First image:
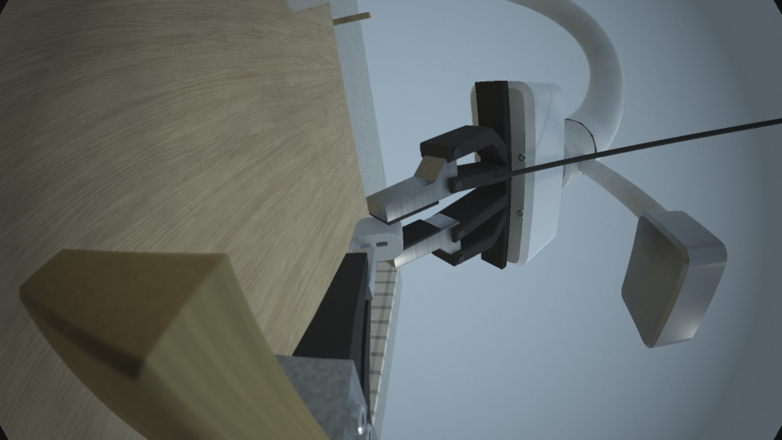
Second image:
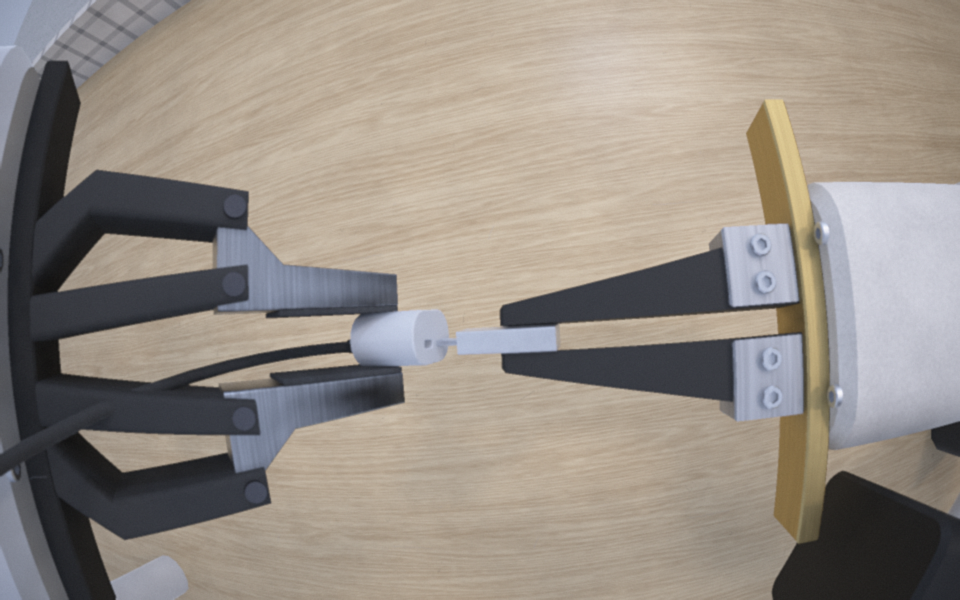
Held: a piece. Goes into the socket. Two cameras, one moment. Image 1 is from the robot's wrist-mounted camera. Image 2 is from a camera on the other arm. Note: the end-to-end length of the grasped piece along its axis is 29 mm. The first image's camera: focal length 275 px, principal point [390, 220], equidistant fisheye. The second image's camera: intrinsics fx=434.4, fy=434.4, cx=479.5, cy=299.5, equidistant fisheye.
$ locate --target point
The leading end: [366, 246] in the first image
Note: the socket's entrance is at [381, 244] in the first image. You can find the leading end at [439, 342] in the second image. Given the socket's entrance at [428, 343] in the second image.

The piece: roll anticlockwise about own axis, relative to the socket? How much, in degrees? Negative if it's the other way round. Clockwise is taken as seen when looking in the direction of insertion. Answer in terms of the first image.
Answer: 3
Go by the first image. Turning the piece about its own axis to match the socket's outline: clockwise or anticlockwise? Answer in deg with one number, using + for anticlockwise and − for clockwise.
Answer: -3
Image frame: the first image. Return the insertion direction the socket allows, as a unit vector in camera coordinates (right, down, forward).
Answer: [0.01, -0.44, 0.90]
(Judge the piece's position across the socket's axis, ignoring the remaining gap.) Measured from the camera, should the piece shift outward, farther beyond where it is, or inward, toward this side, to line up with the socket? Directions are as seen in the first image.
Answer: Inward
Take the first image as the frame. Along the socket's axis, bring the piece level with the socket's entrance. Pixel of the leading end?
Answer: [366, 245]
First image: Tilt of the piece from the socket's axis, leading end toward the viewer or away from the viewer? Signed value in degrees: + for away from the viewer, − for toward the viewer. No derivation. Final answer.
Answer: 0
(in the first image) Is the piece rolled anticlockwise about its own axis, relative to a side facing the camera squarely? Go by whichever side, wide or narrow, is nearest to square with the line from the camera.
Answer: Yes
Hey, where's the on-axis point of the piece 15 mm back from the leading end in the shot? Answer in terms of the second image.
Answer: [499, 339]
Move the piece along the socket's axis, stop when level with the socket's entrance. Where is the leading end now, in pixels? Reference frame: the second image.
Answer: [438, 342]
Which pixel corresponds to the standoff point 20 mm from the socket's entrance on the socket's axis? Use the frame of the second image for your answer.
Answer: [514, 340]
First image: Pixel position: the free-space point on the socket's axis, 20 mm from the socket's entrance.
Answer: [379, 275]
